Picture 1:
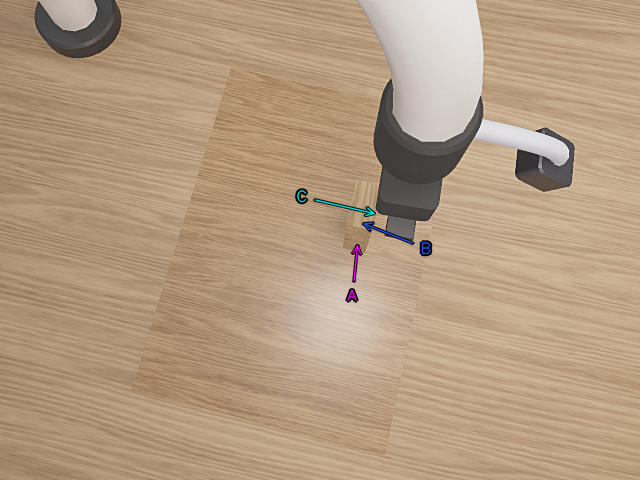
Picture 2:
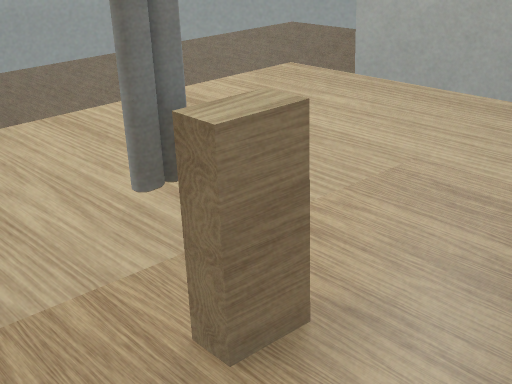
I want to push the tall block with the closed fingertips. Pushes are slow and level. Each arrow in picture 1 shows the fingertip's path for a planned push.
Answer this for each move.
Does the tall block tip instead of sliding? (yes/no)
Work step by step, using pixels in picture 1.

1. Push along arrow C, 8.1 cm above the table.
Center of mass: (361, 219)
Path: (314, 199) to (374, 213)
The push is 8.1 cm up, and the edge of the base is 1.2 cm past the center of mass.
Tipping takes table friction over about 0.1, and most tables have more.
Answer: yes
